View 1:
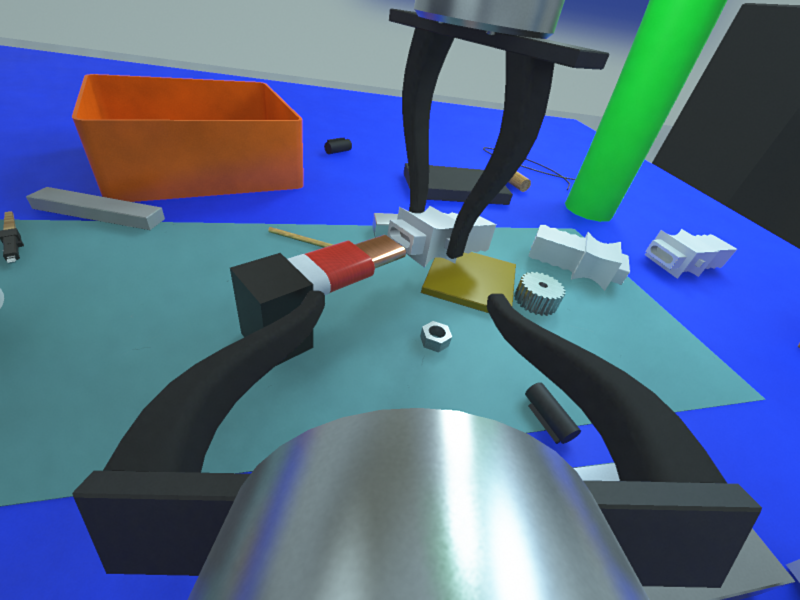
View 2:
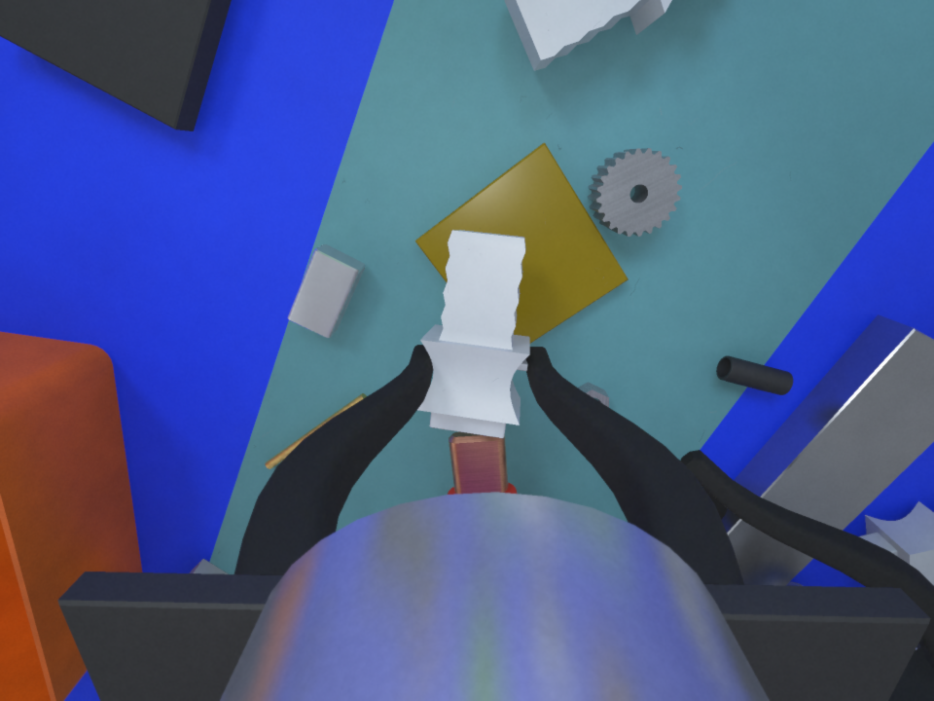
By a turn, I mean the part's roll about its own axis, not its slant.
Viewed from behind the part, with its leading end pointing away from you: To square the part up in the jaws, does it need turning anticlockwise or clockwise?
anticlockwise

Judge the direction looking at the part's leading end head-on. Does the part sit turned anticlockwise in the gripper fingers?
yes

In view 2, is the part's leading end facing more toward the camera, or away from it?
away
